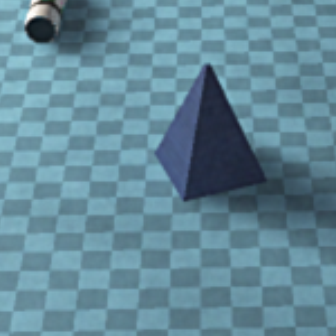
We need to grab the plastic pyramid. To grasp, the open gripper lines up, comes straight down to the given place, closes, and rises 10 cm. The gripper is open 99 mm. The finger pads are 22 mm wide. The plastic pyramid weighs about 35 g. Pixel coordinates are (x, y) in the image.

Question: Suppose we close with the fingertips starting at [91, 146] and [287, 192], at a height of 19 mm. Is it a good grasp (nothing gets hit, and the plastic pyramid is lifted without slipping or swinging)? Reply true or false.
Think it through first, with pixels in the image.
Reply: Way in: clear.
The fingers overlap it by 6 mm from their tips.
They meet a corner or a slope.
That's too steep for friction to hold.
Answer: false
